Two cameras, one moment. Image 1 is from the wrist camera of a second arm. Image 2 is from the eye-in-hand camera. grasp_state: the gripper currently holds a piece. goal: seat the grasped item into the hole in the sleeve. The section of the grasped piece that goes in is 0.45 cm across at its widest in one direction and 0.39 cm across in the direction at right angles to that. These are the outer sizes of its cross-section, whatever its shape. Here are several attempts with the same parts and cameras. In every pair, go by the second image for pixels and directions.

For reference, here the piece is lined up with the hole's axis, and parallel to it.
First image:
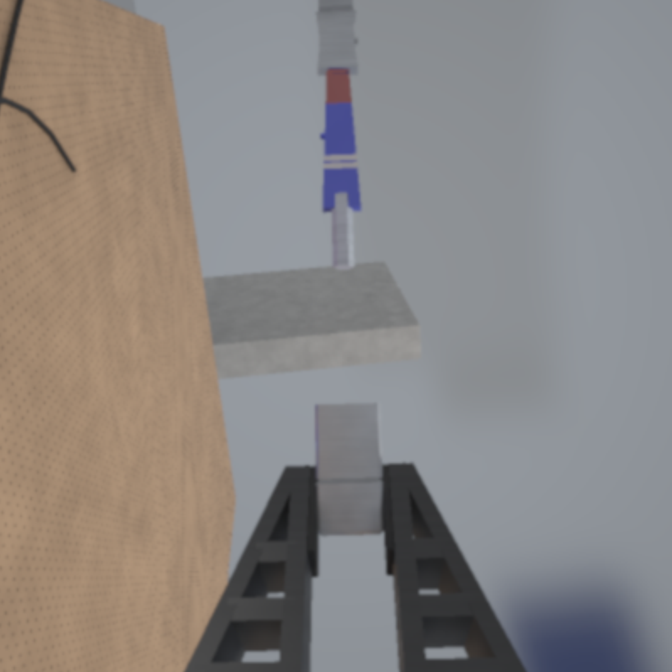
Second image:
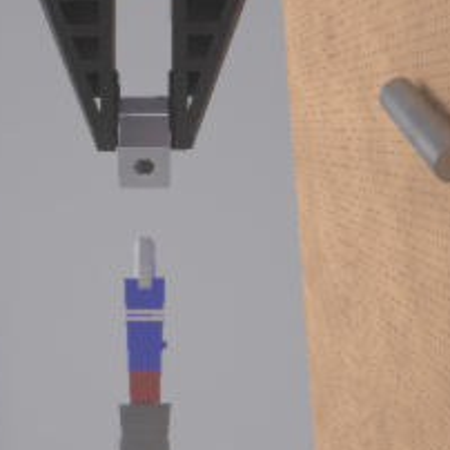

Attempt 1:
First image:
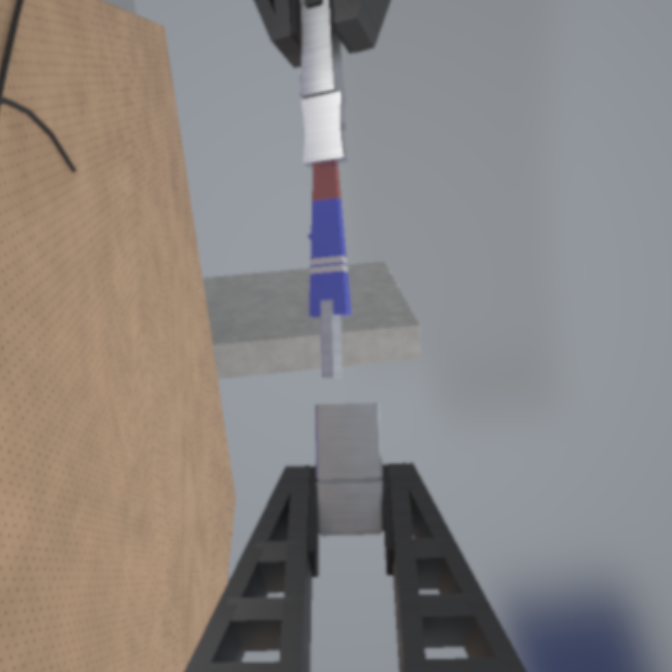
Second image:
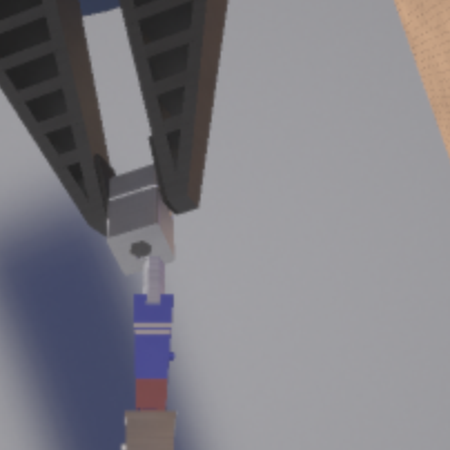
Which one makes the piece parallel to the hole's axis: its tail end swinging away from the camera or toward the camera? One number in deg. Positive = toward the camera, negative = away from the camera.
-4
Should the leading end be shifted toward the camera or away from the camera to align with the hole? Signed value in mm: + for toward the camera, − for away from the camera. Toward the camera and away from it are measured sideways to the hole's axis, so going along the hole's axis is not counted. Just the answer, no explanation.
-0.7
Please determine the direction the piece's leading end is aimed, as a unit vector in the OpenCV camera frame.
[0.02, -0.66, 0.75]

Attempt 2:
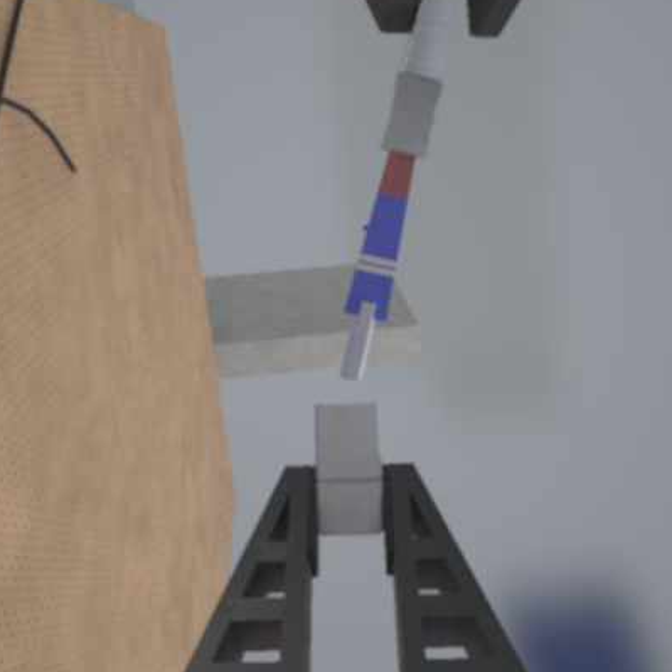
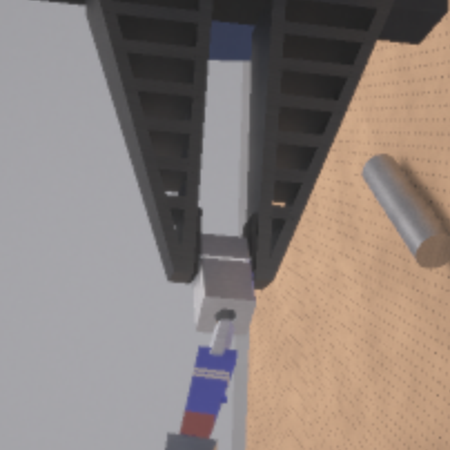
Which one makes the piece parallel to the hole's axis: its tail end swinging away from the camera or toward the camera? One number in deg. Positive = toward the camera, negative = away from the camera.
-19
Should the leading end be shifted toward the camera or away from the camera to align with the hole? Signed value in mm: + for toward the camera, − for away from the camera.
-1.9
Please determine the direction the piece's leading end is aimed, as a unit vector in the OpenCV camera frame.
[0.22, -0.47, 0.86]
